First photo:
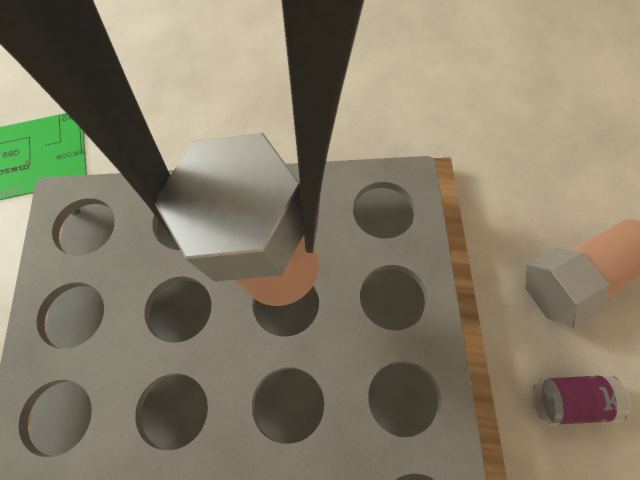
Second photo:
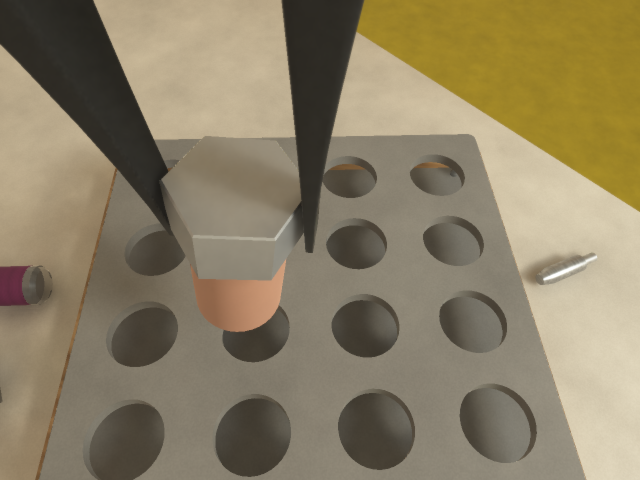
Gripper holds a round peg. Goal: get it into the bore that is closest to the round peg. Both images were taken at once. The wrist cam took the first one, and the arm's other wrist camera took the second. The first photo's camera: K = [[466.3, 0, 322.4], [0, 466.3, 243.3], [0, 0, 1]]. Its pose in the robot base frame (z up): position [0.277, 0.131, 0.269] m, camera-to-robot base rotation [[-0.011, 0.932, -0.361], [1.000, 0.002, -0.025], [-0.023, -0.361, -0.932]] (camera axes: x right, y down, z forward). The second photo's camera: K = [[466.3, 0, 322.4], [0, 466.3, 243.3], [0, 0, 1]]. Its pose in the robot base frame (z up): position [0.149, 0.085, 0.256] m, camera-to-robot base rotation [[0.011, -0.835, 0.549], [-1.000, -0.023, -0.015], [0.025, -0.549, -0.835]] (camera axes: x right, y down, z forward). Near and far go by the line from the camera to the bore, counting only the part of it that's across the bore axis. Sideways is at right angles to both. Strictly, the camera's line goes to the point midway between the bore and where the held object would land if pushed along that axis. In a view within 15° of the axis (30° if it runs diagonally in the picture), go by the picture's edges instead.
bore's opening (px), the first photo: (285, 302)
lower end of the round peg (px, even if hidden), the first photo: (280, 267)
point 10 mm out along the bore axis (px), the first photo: (283, 296)
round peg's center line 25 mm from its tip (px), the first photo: (262, 243)
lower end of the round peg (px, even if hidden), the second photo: (239, 295)
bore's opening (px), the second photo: (255, 328)
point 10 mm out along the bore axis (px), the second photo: (252, 318)
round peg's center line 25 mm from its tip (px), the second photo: (238, 258)
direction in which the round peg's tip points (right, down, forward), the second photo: [-0.14, 0.55, 0.82]
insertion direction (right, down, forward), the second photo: [-0.02, 0.55, 0.84]
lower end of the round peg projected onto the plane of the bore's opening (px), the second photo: (250, 336)
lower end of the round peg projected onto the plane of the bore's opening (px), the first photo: (289, 294)

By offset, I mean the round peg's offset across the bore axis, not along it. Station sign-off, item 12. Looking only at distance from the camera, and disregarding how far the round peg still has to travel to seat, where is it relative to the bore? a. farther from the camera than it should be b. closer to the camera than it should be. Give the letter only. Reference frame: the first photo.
a

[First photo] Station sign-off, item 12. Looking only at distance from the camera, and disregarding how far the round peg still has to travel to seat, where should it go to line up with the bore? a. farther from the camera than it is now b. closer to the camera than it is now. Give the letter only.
b

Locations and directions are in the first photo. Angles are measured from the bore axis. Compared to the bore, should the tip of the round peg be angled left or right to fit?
Left.

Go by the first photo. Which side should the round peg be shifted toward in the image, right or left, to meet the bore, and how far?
Left, 2.9 mm

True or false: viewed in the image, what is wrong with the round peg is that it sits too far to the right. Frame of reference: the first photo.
True

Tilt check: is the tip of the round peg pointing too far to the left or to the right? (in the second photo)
left

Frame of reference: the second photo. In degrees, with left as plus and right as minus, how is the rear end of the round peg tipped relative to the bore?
-6.5°

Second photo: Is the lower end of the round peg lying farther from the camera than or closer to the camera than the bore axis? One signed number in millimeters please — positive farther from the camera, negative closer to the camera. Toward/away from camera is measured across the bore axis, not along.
-2.8

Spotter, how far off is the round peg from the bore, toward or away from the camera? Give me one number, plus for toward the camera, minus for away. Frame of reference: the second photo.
+2.8 mm
